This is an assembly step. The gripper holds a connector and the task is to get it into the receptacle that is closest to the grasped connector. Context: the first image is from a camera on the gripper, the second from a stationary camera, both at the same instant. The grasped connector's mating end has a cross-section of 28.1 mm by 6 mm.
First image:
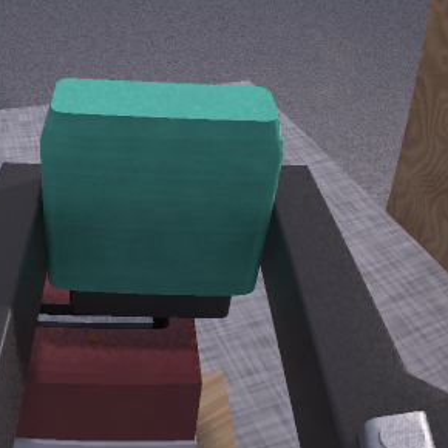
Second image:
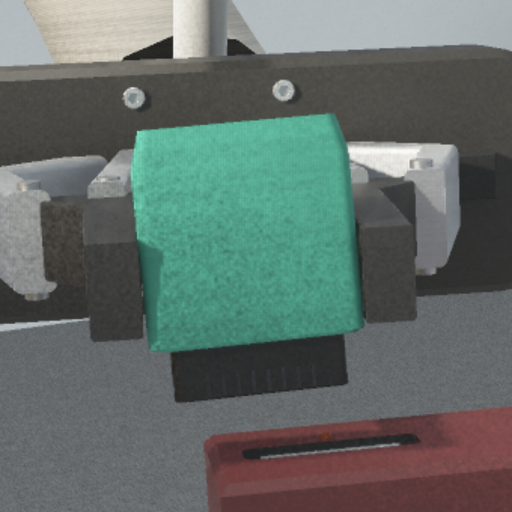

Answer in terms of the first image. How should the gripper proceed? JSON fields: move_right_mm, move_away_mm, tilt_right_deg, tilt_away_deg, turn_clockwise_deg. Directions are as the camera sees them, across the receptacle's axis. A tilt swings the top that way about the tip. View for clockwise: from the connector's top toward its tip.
{"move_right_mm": -10.1, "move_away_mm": 5.4, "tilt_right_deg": -1, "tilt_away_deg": 4, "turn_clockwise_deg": -2}
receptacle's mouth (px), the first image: [95, 316]
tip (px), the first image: [149, 305]
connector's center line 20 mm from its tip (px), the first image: [155, 225]
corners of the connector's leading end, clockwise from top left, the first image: [72, 289], [225, 294], [228, 319], [69, 313]
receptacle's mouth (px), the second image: [331, 446]
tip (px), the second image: [261, 391]
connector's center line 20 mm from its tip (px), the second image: [249, 269]
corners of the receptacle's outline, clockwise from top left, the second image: [240, 449], [414, 432], [422, 443], [244, 460]
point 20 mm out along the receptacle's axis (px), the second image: [324, 324]
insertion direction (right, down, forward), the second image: [0.06, 0.99, 0.15]
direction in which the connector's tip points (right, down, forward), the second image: [0.09, 0.99, 0.09]
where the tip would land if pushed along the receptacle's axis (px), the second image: [264, 444]
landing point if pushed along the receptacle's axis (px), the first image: [148, 336]

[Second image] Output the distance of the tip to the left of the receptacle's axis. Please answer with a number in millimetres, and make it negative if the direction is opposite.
10.7

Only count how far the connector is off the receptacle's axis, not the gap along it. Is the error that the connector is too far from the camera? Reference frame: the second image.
Yes

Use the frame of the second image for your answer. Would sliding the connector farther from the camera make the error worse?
Yes
